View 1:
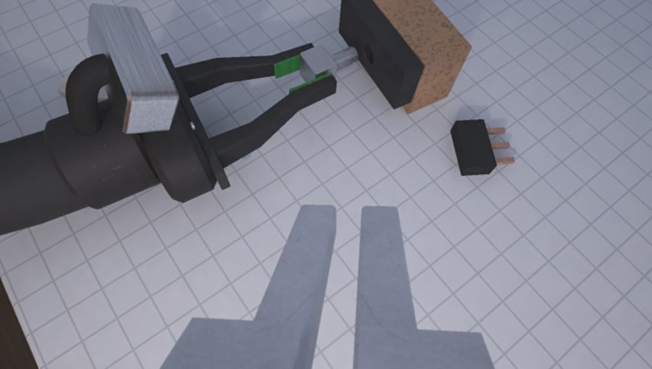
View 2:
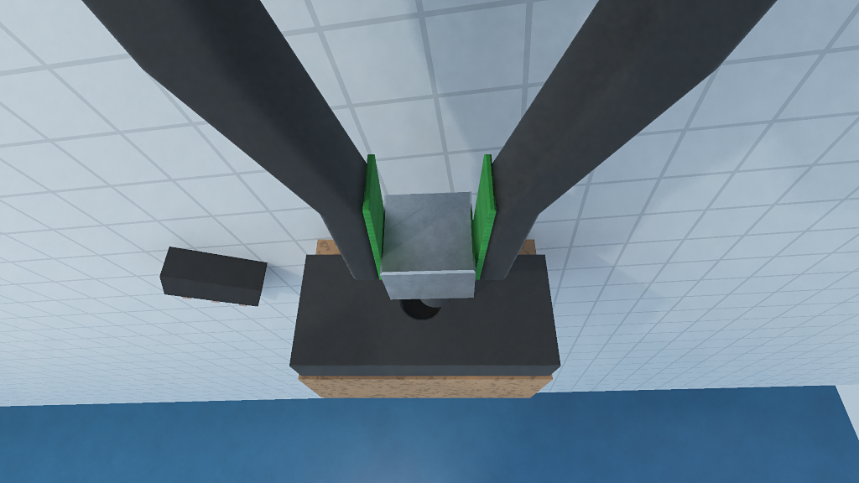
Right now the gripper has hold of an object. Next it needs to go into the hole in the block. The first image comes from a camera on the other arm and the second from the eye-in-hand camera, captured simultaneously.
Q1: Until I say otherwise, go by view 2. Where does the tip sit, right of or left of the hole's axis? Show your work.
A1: Tip at [436, 289], hole at [422, 299]
Gap along the axis ≈ 9.1 mm
Pushed straight in, it lands at [435, 300]
Its miss has a component of 13.6 px right
Scale that way ≈ 3.12 px/mm
Offset = 13.6 / 3.12 = 4.4 mm
=> right
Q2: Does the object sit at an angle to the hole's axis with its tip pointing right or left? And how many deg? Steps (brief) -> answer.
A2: Tip at [436, 289]
30 mm back along its center line: [429, 246]
If it were straight, that would be at [437, 242]
The difference has a component of 8.0 px left
At about 4.15 px/mm, that's 8.0 / 4.15 = 1.9 mm
Its back end leans asin(1.9 / 30) = 4° that way, so its tip points right
=> right, 4 deg
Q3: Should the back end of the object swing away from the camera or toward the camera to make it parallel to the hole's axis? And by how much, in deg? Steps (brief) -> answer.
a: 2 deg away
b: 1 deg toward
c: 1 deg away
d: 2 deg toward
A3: Tip at [436, 289]
30 mm back along its center line: [429, 246]
If it were straight, that would be at [437, 242]
The difference has a component of 3.6 px toward the camera
At about 3.65 px/mm, that's 3.6 / 3.65 = 1.0 mm
Its back end leans asin(1.0 / 30) = 2° that way, so its tip points away from the camera
=> a
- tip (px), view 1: [353, 54]
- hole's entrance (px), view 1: [368, 54]
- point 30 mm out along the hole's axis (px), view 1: [330, 69]
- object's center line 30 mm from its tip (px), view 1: [317, 70]
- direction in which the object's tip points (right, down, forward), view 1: [0.85, -0.45, 0.27]
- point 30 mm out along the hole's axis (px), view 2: [420, 257]
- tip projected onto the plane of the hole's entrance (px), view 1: [365, 49]
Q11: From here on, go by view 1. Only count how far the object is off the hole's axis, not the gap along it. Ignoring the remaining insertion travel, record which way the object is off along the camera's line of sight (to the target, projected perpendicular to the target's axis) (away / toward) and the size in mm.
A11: Away, 2.2 mm
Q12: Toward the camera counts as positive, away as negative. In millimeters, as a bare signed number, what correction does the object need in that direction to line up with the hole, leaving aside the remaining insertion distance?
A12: 2.2
